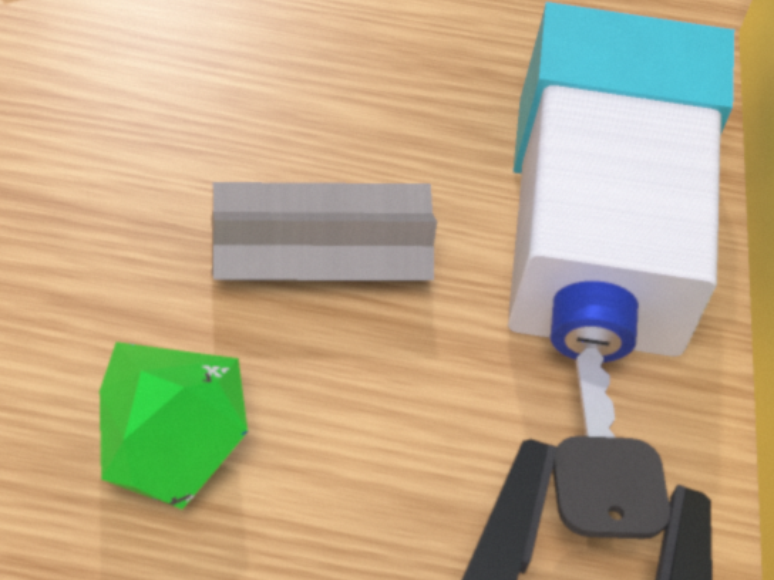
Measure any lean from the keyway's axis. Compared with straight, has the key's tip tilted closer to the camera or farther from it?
Farther from the camera.

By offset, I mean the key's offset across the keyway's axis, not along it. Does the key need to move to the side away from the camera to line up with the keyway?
No

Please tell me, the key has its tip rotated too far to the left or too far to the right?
Too far to the left.

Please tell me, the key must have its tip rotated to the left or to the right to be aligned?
To the right.

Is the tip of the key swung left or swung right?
It's swung left.
